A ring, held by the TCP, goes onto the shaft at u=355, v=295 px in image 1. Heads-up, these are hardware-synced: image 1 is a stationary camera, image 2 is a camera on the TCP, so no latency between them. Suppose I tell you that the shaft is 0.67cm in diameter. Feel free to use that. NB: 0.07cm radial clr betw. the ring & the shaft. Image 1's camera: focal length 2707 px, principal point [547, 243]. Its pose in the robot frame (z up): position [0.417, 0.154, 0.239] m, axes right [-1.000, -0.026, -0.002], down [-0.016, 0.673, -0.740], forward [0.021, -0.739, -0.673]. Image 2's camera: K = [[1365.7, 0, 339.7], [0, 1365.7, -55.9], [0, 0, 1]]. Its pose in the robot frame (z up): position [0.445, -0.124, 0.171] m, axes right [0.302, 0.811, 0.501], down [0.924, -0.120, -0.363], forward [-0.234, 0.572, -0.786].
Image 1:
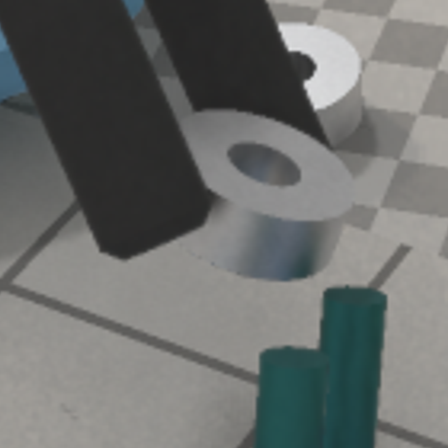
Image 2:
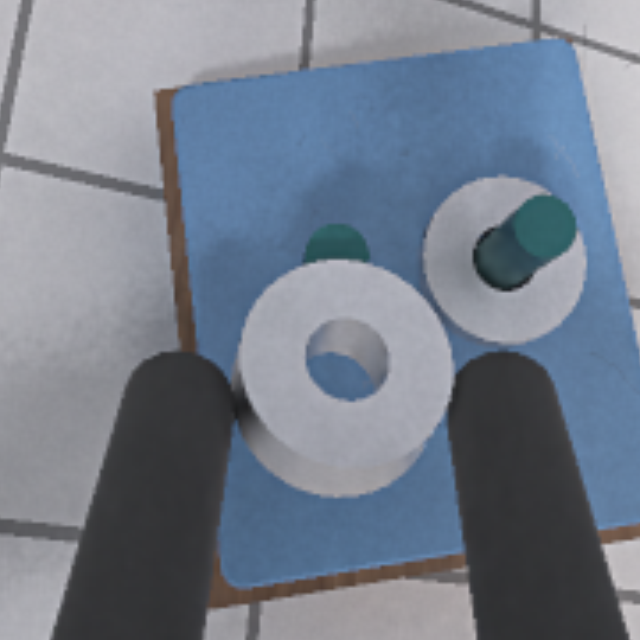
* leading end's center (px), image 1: [240, 225]
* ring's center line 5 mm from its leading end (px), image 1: [255, 186]
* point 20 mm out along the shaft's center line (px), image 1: [370, 105]
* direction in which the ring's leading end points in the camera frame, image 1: [-0.37, 0.81, 0.46]
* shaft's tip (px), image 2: [337, 255]
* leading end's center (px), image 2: [333, 392]
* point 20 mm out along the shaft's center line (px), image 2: [349, 225]
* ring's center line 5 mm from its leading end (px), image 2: [342, 371]
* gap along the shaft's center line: 0.48 cm
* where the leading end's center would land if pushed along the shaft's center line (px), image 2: [331, 394]
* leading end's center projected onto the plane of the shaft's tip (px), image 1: [237, 270]
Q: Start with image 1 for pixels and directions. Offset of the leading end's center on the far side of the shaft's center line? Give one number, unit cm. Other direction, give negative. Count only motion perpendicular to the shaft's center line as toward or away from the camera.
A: +0.59
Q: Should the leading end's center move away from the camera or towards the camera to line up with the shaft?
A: towards
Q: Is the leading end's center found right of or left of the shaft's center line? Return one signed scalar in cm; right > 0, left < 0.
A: -1.23
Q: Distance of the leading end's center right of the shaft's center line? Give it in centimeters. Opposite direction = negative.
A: -1.23
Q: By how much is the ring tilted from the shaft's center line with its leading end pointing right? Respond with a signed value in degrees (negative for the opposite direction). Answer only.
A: -15
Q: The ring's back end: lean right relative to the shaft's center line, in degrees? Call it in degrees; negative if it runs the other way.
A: +15
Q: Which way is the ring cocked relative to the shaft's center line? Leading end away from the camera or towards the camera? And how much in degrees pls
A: 14 degrees away
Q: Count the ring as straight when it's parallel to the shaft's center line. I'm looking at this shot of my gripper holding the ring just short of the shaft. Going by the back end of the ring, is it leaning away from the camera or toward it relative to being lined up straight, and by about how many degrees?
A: Toward the camera, 14°
